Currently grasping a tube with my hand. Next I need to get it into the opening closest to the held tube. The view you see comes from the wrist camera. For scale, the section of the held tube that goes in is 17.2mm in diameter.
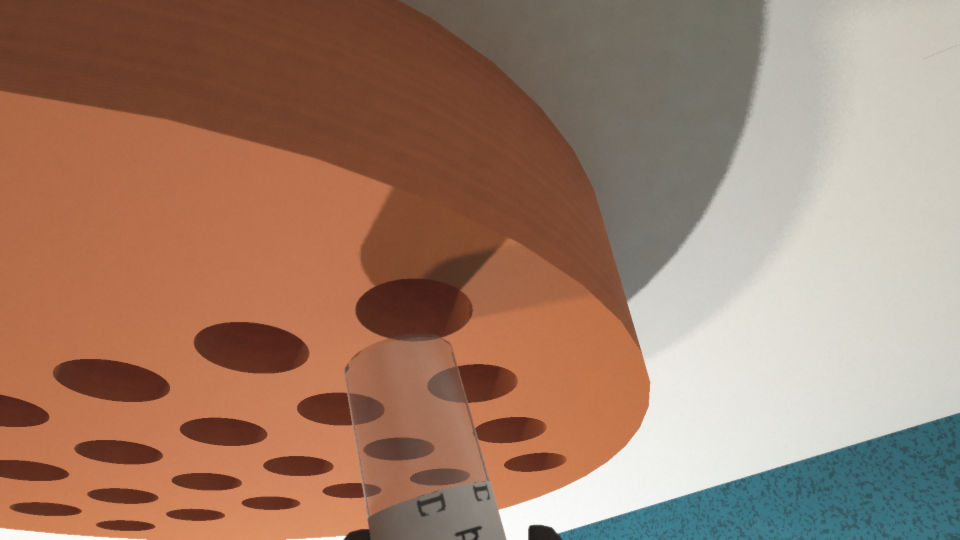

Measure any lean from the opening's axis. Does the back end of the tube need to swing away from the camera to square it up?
No
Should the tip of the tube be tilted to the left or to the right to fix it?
The tip should be tilted to the right.
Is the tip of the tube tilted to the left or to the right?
The tip is tilted to the left.
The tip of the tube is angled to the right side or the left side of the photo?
It is angled to the left side.
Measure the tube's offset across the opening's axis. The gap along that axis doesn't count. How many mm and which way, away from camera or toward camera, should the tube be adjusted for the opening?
1.0 mm away from the camera.
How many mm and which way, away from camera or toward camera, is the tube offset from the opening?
1.0 mm toward the camera.
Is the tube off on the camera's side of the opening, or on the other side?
the camera's side
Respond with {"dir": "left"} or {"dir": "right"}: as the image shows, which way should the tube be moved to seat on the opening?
{"dir": "right"}
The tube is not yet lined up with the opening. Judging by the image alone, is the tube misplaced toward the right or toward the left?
Toward the left
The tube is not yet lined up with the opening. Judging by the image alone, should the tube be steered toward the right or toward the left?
Toward the right
